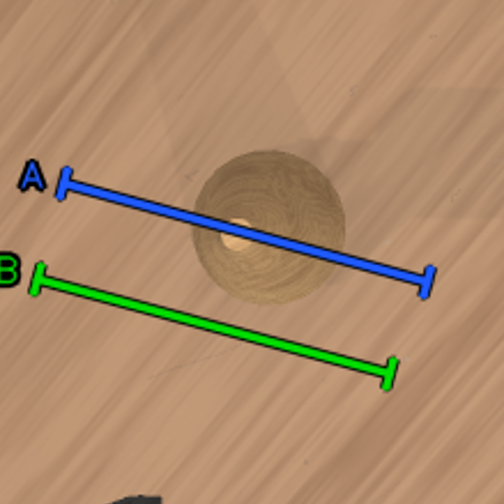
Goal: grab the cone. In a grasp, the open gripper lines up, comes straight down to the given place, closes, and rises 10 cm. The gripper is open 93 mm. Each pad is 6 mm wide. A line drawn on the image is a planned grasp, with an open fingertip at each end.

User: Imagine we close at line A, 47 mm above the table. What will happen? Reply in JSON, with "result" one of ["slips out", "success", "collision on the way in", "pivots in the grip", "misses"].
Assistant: {"result": "success"}
